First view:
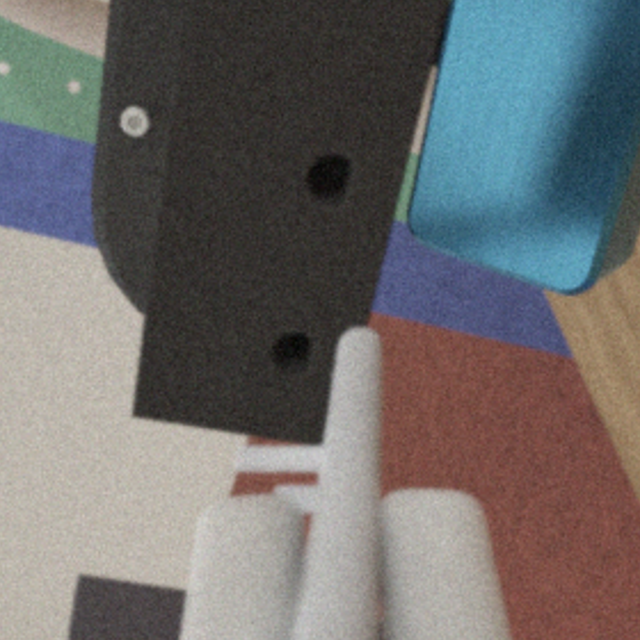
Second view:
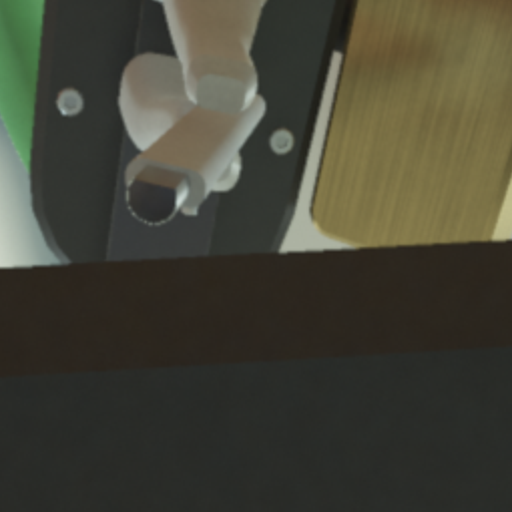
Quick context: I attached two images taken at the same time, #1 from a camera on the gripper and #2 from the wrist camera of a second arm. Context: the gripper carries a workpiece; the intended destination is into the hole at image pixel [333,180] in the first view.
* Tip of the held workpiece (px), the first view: (362,352)
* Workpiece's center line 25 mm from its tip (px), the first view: (354,448)
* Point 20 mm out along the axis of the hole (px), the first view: (337,255)
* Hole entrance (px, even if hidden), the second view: (266,344)
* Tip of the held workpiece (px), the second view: (152,198)
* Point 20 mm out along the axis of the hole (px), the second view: (246,243)
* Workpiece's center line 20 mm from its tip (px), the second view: (190,155)
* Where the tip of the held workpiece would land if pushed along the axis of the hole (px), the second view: (149,300)
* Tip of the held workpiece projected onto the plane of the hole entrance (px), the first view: (354,258)

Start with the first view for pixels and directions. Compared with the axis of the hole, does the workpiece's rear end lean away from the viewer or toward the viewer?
Toward

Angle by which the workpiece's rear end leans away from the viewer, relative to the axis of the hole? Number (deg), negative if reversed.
-13

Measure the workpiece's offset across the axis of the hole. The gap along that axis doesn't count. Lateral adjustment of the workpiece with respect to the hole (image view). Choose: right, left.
Left

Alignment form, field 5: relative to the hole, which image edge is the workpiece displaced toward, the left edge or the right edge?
Right edge

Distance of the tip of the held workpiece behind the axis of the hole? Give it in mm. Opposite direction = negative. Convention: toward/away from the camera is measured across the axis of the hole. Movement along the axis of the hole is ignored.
9.2

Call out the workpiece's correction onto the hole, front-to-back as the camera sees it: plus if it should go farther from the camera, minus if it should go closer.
-9.2 mm

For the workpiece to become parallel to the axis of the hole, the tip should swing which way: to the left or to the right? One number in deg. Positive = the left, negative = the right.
3

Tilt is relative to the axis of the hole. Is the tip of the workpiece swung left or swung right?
It's swung right.

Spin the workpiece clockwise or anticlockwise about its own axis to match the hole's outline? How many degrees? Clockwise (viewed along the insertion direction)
13 deg clockwise
